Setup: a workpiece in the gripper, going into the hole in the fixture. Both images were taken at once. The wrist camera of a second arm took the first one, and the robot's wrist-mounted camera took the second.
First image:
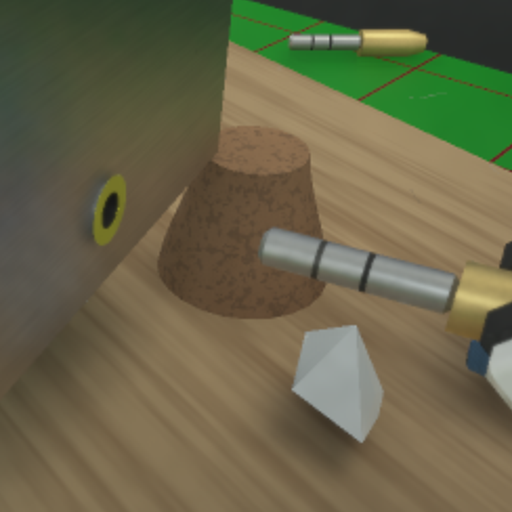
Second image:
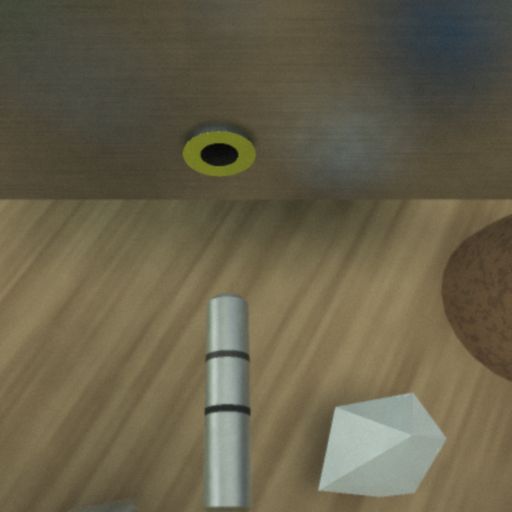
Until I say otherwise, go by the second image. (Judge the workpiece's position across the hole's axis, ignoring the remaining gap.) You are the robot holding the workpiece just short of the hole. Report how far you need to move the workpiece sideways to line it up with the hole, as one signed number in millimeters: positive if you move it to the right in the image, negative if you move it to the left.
-1.4 mm

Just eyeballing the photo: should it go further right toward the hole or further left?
It should go further left.

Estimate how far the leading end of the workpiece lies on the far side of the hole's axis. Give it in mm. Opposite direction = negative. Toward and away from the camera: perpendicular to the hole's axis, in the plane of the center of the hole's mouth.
-0.4
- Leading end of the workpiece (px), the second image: (227, 299)

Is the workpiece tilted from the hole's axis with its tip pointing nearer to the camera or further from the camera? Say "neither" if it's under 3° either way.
neither
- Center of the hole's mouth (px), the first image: (110, 210)
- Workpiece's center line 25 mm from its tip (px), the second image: (227, 474)
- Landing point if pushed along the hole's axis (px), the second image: (227, 153)
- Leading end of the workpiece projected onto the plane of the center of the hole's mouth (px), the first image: (113, 204)
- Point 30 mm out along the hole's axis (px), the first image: (276, 255)
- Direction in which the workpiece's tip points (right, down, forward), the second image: [0.00, -0.89, 0.46]
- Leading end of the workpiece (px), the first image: (263, 244)
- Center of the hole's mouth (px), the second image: (219, 154)
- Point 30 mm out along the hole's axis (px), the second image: (218, 317)
